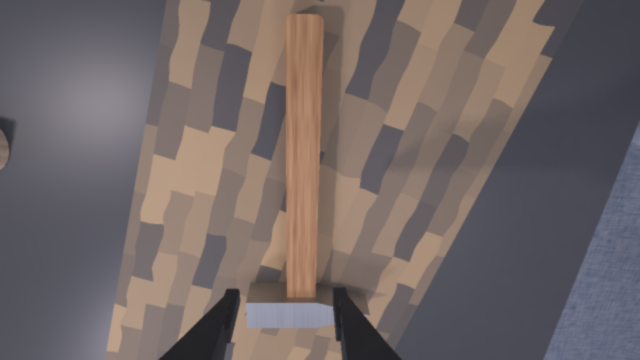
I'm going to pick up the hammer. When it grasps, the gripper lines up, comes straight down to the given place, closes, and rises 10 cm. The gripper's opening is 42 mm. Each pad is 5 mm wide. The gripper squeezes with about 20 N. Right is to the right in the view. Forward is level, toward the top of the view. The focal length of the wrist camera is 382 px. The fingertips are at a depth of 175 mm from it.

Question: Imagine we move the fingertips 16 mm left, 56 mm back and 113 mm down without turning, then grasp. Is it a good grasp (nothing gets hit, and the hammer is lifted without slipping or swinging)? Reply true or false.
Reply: false

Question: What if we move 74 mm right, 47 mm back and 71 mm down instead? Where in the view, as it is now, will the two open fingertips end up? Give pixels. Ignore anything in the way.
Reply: [372, 278] and [433, 278]

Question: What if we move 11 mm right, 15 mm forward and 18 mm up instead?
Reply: [258, 294] and [362, 293]
